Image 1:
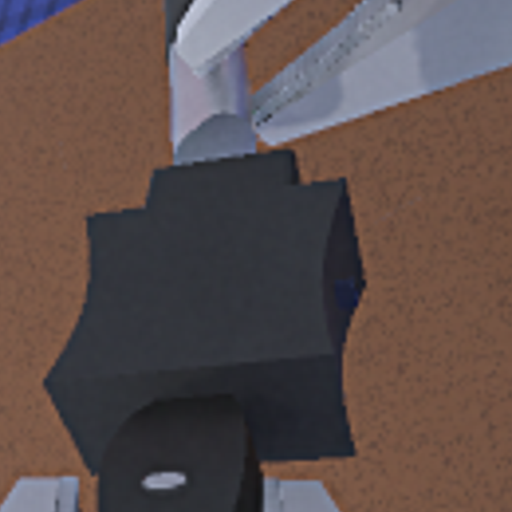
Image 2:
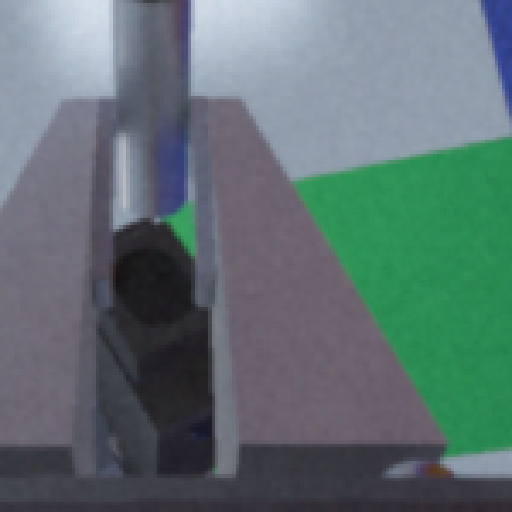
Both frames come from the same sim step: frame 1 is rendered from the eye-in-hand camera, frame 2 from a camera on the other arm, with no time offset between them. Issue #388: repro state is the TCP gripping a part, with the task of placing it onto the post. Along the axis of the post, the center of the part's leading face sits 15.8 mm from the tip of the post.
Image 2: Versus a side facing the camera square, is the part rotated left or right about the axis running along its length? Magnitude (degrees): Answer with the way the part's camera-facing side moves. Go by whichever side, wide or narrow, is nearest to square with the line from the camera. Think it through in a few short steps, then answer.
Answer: Across its leading end, its midline runs from [105, 308] to [198, 263]
Square to the camera, that would run from [99, 286] to [205, 285]
So it's rolled about 29° right
Answer: Right, 29°
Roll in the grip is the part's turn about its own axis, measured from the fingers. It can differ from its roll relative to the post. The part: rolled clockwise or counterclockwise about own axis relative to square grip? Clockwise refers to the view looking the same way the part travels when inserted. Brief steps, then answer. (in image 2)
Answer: Across its leading end, its midline runs from [105, 308] to [198, 263]
Square in the fingers, that would run from [114, 319] to [189, 253]
So it's rolled about 16° counterclockwise
Answer: Counterclockwise
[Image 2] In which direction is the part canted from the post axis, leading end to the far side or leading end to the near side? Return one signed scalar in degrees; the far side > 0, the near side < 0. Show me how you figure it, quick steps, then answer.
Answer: Leading end at [152, 285]
50 mm back along its center line: [154, 431]
If it were straight, that would be at [154, 488]
The difference has a component of 52.8 px to the far side
At about 5.14 px/mm, that's 52.8 / 5.14 = 10.3 mm
Its rear end leans asin(10.3 / 50) = 12° that way, so its leading end points to the near side
Answer: -12
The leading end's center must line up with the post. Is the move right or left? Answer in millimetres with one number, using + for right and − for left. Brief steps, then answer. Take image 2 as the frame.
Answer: Leading end at [152, 285], post at [152, 186]
Gap along the axis ≈ 15.8 mm
Pushed straight on, it lands at [151, 199]
Its miss has a component of 1.3 px left
Scale that way ≈ 8.02 px/mm
Offset = 1.3 / 8.02 = 0.2 mm
Answer: 0.2
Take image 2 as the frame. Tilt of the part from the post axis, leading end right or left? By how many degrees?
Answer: 0°
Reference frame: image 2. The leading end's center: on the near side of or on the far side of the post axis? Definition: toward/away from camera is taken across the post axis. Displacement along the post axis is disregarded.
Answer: Near side
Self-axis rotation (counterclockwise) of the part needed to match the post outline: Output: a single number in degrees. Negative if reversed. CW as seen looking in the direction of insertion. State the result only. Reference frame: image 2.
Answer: 29
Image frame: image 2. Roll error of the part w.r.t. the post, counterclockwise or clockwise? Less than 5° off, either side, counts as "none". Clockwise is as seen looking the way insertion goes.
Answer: Clockwise
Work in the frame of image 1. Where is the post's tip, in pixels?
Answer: [214, 152]
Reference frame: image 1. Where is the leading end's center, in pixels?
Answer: [234, 205]
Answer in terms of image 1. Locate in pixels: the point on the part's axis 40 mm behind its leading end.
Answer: [195, 460]
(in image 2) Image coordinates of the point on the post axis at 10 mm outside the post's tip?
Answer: [153, 242]
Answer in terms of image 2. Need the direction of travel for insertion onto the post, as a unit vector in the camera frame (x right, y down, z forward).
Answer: [-0.02, -0.75, -0.66]
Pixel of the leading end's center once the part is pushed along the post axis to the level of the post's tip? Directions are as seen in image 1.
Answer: [227, 139]
